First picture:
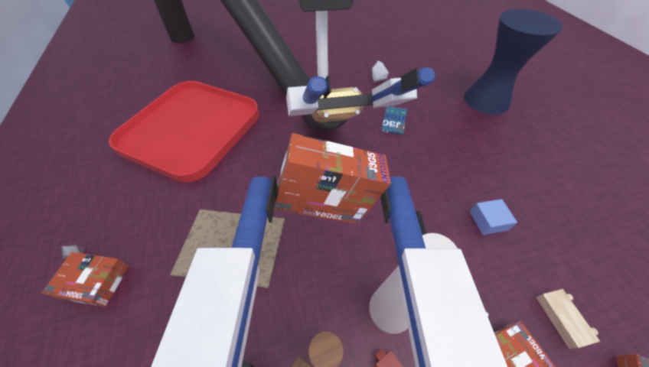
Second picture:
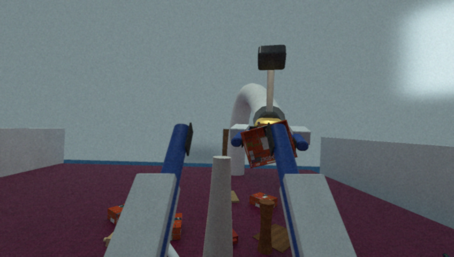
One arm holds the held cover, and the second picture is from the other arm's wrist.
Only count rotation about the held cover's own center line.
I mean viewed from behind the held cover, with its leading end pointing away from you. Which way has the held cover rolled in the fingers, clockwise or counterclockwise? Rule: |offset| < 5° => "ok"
Clockwise
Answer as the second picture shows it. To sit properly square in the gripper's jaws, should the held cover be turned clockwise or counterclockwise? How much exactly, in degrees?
Clockwise, 18°
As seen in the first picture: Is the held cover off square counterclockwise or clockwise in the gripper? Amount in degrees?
Clockwise, 18°
